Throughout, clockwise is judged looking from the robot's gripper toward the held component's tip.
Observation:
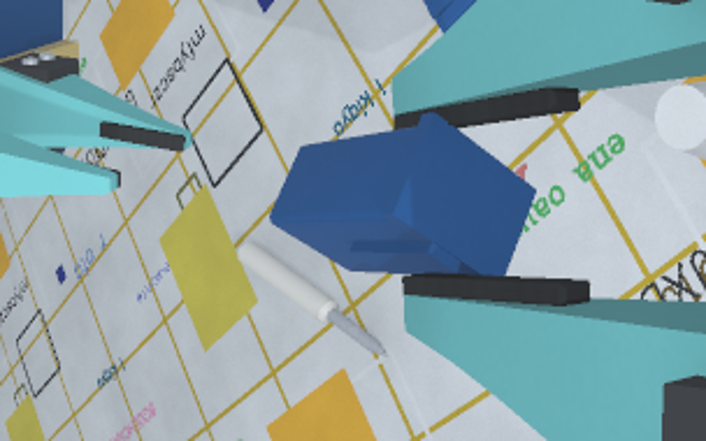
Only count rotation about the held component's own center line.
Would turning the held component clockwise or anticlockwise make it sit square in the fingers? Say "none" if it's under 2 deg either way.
Anticlockwise
